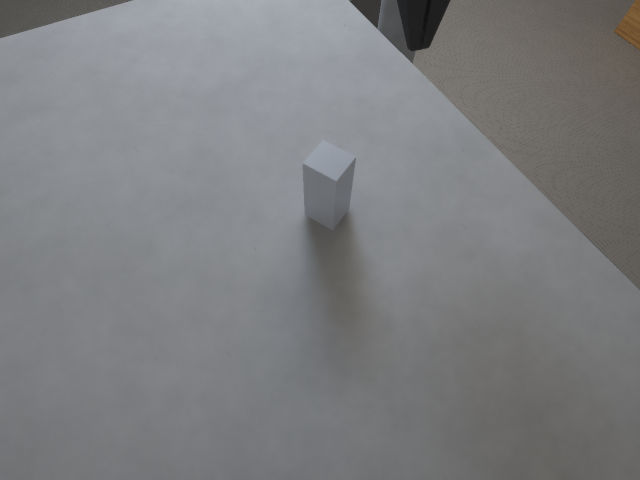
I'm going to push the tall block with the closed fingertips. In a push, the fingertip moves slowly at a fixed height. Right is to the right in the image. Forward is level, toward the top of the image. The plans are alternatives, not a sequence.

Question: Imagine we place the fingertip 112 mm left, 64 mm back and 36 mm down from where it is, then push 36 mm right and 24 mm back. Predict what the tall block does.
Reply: It starts to tip over.

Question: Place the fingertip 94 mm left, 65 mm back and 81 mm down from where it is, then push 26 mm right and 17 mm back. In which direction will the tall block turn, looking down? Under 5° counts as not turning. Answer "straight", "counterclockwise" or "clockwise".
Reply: clockwise

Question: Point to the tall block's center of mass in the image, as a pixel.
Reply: (328, 188)

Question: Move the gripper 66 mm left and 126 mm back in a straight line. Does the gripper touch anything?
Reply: No
